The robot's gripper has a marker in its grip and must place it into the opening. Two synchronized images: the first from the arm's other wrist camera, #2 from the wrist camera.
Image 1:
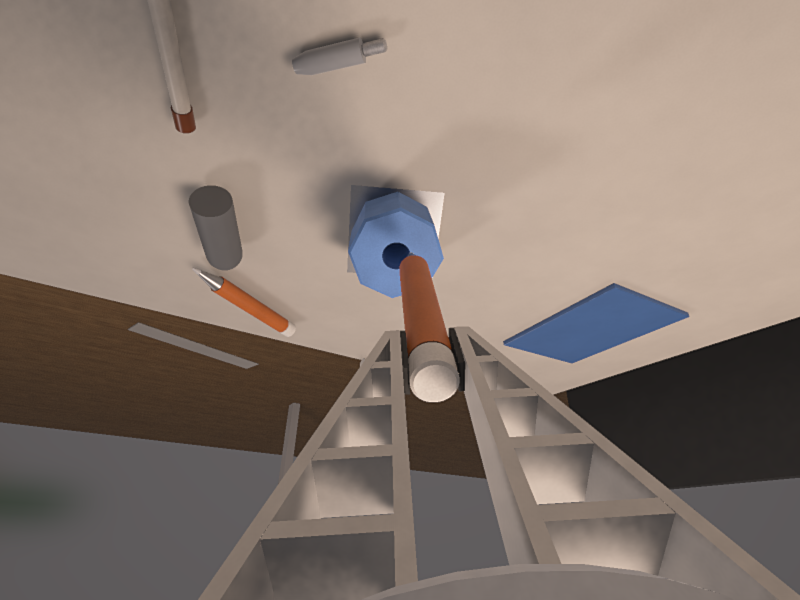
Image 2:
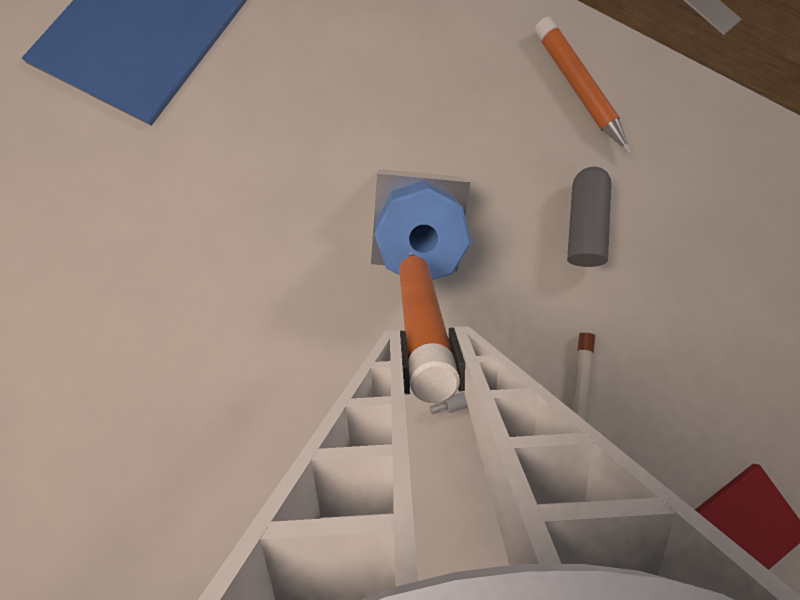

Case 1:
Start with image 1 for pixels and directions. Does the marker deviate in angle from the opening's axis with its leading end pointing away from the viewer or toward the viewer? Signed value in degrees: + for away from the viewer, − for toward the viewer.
3

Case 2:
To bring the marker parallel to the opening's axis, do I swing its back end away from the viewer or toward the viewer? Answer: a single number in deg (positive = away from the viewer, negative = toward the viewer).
3

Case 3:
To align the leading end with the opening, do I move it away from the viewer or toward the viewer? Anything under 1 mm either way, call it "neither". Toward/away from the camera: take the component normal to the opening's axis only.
away

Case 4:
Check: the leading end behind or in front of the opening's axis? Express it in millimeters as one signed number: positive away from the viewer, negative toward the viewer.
-5

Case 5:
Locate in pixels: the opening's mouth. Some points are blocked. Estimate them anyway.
[396, 256]

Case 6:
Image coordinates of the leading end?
[410, 253]

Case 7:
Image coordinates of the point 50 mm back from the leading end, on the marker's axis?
[417, 287]

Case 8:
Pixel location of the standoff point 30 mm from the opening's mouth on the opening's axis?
[398, 276]

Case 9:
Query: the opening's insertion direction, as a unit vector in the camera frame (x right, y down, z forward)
[-0.05, -0.44, 0.90]

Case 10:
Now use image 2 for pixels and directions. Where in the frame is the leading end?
[411, 253]

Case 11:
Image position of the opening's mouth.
[423, 238]

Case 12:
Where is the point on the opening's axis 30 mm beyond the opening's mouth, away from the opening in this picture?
[427, 252]

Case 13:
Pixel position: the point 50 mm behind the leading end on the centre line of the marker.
[417, 287]

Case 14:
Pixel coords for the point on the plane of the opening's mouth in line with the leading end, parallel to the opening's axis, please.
[410, 248]

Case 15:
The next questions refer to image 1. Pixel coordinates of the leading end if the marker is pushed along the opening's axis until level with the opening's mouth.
[409, 246]
